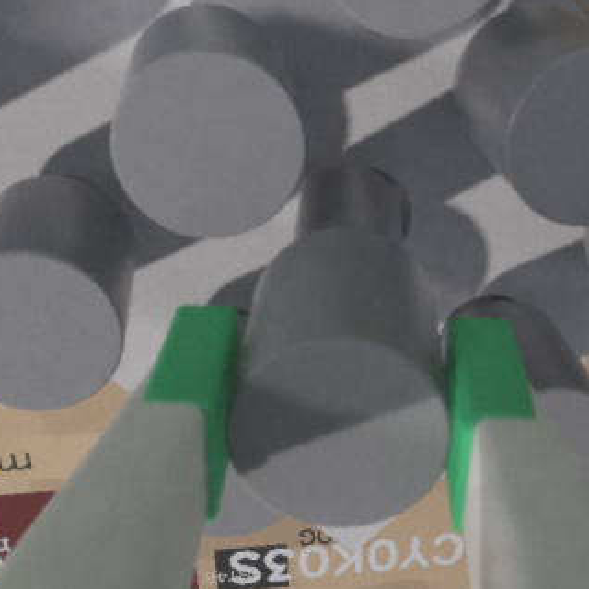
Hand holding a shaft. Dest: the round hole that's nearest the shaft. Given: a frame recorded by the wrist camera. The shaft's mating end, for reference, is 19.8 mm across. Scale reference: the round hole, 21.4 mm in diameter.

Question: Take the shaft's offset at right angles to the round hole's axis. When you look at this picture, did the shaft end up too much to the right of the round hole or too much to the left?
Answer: left
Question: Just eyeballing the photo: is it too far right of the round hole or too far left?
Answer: It's too far left.
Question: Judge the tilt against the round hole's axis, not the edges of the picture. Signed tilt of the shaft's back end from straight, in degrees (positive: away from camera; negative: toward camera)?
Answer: -3°
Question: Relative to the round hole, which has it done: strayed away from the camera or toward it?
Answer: toward
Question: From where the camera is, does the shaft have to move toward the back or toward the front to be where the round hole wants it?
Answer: back
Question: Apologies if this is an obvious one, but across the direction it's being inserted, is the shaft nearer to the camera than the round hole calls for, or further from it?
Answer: nearer
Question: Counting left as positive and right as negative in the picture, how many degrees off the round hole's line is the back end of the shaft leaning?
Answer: 8°
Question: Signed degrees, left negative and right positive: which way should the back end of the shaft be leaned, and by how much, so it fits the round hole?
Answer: +8°
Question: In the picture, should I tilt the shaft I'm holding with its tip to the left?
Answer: Yes
